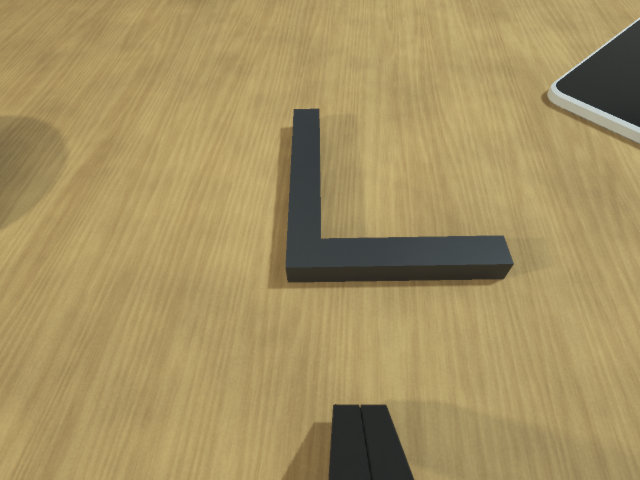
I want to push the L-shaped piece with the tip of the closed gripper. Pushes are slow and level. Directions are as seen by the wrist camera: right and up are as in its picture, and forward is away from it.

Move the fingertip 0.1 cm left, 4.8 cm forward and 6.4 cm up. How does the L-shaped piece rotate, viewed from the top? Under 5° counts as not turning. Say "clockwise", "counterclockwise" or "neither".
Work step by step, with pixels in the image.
The push goes from (359, 422) to (347, 228).
In the image, it goes mostly up.
The center of mass is at (346, 212).
The push's line passes through the center of mass.
Pushing up, through the center of mass, slides it with almost no turn.
Answer: neither
